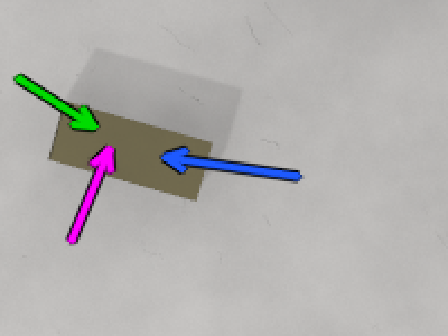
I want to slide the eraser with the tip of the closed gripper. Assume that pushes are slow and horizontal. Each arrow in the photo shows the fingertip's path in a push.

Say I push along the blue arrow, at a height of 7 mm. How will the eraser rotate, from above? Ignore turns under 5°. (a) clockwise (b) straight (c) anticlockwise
b
